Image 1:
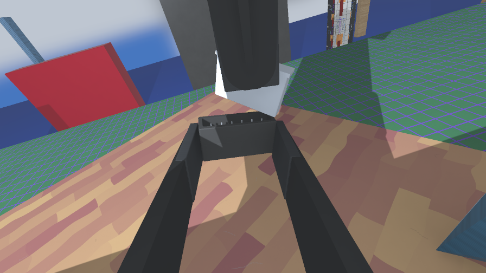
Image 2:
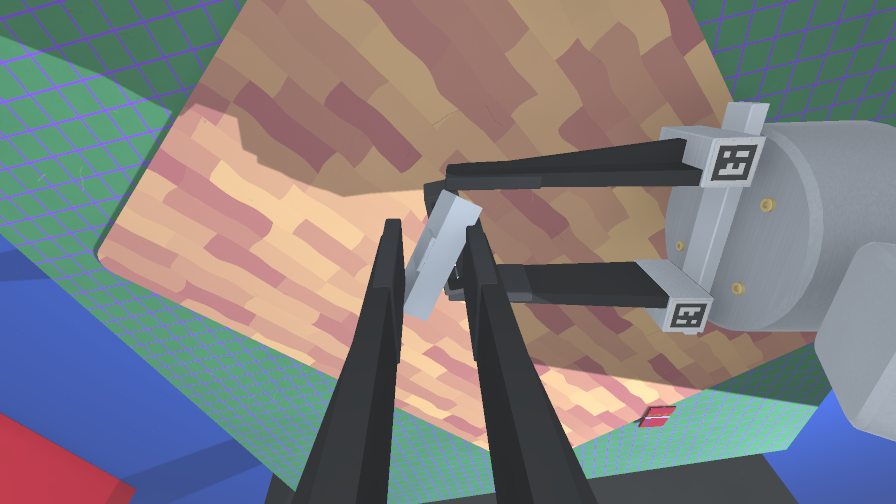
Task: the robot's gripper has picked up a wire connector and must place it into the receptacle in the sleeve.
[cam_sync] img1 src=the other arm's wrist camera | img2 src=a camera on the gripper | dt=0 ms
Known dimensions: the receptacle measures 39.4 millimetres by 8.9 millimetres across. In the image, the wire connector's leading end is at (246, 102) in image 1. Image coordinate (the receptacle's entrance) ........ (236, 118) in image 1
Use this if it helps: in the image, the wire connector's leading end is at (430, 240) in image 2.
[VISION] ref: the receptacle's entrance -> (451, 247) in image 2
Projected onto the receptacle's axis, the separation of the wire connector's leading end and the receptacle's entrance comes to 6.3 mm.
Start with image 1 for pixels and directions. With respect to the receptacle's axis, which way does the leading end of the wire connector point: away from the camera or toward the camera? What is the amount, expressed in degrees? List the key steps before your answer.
Leading end at (246, 102)
10 mm back along its center line: (249, 87)
If it were straight, that would be at (246, 86)
The difference has a component of 0.6 px toward the camera
At about 0.71 px/mm, that's 0.6 / 0.71 = 0.8 mm
Its rear end leans asin(0.8 / 10) = 5° that way, so its leading end points away from the camera
=> Away, 5°

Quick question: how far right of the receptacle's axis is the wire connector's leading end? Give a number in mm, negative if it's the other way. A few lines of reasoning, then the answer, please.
Leading end at (246, 102), receptacle at (236, 118)
Gap along the axis ≈ 6.3 mm
Pushed straight in, it lands at (246, 111)
Its miss has a component of 9.2 px right
Scale that way ≈ 1.68 px/mm
Offset = 9.2 / 1.68 = 5.5 mm
=> 5.5

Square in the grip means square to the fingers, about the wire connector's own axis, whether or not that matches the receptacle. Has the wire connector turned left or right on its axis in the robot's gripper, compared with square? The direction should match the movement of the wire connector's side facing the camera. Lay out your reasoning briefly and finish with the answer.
Across its leading end, its midline runs from (218, 91) to (277, 114)
Square in the fingers, that would run from (213, 98) to (278, 105)
So it's rolled about 27° left
=> Left

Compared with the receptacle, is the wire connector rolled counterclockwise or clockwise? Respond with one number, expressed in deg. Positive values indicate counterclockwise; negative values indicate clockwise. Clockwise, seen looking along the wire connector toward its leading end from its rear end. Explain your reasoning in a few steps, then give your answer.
Across its leading end, its midline runs from (218, 91) to (277, 114)
Matched to the receptacle, that would run from (213, 101) to (276, 102)
So it's rolled about 38° clockwise
=> -38

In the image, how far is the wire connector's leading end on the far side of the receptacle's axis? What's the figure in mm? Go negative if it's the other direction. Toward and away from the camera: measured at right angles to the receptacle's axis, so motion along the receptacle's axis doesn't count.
8.7

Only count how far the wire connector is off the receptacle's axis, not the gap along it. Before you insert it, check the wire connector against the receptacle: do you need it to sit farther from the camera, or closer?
Closer

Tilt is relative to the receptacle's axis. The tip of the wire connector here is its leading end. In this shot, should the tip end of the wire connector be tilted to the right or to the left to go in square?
It should be tilted to the right.

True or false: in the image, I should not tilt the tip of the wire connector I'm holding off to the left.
True

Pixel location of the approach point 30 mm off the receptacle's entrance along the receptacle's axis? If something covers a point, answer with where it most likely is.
(236, 66)

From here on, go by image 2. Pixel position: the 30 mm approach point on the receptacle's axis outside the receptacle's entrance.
(459, 283)

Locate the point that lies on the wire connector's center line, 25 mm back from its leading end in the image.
(440, 260)

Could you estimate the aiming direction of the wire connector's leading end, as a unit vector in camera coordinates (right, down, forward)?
[-0.14, -0.26, 0.95]

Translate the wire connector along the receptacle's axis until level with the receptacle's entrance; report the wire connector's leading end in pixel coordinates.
(429, 234)

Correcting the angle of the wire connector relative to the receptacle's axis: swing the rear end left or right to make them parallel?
Left

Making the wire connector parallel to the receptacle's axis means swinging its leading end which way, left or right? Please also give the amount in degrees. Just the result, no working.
Right, 6°

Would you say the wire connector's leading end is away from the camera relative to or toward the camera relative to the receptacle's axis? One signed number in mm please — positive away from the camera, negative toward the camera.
-6.8

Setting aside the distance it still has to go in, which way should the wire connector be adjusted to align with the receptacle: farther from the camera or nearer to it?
Farther
